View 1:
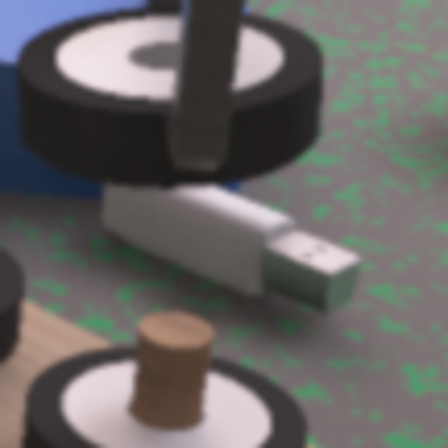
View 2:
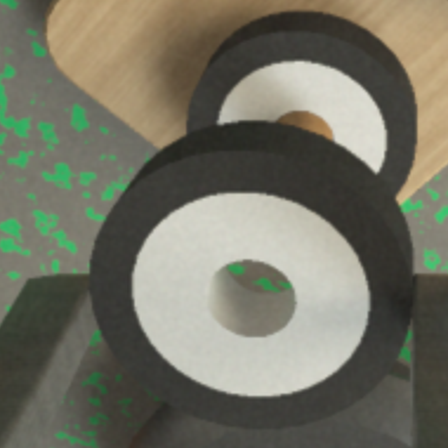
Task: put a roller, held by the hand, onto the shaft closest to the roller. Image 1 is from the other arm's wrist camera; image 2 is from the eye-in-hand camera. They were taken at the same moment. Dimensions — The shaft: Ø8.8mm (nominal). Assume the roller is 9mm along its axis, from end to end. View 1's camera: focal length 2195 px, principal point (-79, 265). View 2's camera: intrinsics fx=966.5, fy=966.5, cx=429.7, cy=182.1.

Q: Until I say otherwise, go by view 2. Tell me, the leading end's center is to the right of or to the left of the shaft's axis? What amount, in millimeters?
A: 0.9 mm left

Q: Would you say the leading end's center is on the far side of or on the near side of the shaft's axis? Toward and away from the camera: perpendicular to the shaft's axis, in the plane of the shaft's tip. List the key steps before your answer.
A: View 2: leading end at (265, 257), shaft at (292, 176)
View 1: leading end at (168, 131), shaft at (176, 329)
Let g be the gap along the axis, d the offset away from view 2's camera, and s the offset to the right in view 2
s ≈ -0.9 mm
In view 2 it looks 9.8 mm out along the axis: 0.51 g + 0.86 d + 0.01 s = 9.8
In view 1 it looks 22.2 mm out along the axis: 0.89 g - 0.07 d + 0.44 s = 22.2
Solving: g = 25.1 mm, d = -3.5 mm
Final answer: Near side

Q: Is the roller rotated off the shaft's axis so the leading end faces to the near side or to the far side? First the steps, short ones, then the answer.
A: If it were straight, the roller would be seen about 36° from end-on
It's seen about 30° from end-on
Its back end leans 36 - 30 = 6° to the near side, so its leading end points to the far side
Final answer: Far side

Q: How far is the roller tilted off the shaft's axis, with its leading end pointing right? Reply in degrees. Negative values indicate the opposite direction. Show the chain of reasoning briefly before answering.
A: Leading end at (265, 257)
10 mm back along its center line: (249, 303)
If it were straight, that would be at (251, 311)
The difference has a component of 3.2 px left
At about 9.59 px/mm, that's 3.2 / 9.59 = 0.3 mm
Its back end leans asin(0.3 / 10) = 2° that way, so its leading end points right
Final answer: 2
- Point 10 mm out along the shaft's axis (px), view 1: (186, 253)
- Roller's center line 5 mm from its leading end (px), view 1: (169, 90)
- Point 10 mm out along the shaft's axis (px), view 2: (283, 215)
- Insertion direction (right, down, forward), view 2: [0.00, -0.50, 0.86]
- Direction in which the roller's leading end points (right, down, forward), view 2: [0.00, -0.41, 0.91]
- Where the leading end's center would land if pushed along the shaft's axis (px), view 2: (292, 153)
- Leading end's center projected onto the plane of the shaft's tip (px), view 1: (145, 326)

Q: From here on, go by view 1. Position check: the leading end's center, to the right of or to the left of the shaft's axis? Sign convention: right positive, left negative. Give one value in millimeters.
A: -3.7
